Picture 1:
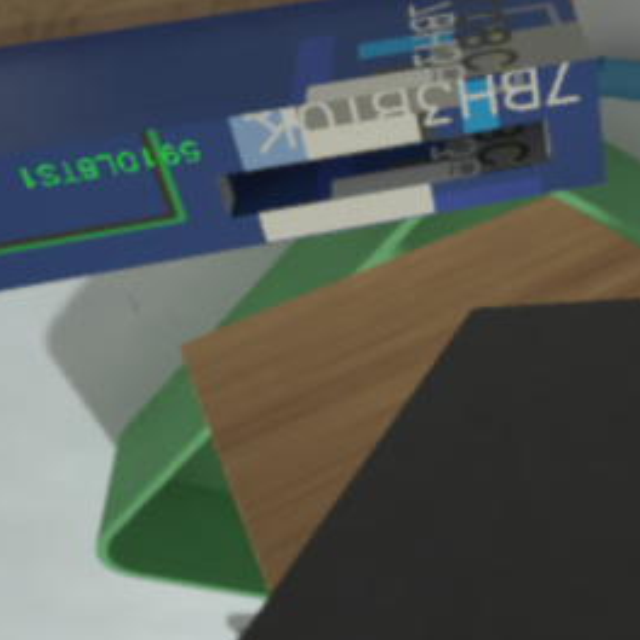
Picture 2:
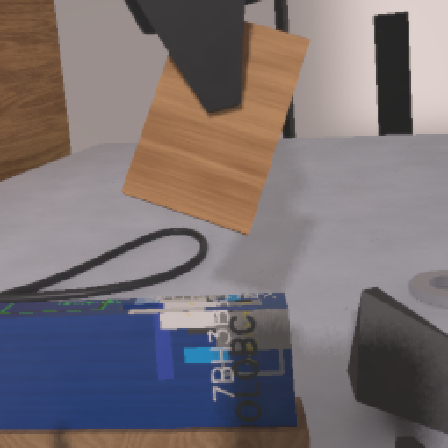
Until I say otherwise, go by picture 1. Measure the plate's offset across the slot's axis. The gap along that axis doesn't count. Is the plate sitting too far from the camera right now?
No
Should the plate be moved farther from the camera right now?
Yes
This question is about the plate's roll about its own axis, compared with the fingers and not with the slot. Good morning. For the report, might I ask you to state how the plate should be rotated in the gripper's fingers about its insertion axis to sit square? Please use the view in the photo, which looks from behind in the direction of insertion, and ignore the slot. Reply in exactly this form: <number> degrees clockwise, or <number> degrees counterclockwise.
5 degrees counterclockwise
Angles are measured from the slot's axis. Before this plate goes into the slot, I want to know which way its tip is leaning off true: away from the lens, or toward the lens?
Away from the lens
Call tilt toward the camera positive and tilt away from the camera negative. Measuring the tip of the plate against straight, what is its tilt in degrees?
-16°
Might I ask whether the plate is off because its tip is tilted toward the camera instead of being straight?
No
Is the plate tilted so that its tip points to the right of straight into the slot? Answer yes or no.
no
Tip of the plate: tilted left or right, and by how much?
Left by 19°
